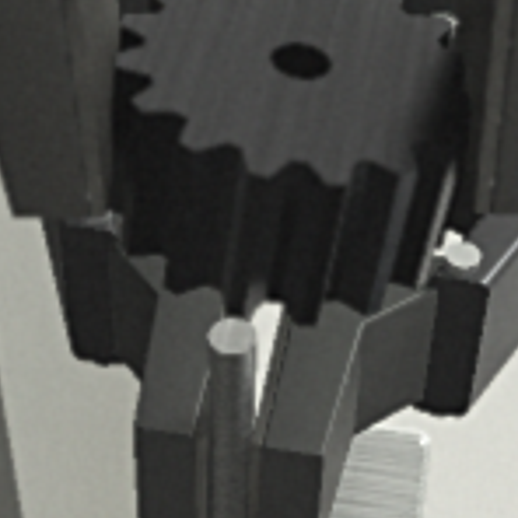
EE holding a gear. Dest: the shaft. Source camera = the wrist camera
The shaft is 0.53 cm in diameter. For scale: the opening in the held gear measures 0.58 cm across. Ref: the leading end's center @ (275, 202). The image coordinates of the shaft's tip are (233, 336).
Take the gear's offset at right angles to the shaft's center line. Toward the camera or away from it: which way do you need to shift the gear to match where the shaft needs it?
Away
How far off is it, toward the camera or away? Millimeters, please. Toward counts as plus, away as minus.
+1 mm
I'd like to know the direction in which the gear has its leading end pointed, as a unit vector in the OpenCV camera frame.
[-0.12, 0.74, 0.66]
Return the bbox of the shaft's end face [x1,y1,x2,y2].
[208, 318, 257, 354]
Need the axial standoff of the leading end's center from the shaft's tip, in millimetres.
20 mm
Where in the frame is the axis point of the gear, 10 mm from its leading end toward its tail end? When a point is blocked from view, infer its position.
(289, 123)
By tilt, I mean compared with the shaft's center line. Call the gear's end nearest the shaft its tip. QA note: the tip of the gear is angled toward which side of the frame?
Left
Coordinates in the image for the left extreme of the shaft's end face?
(208, 335)
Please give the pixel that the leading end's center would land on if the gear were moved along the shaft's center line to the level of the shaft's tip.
(269, 344)
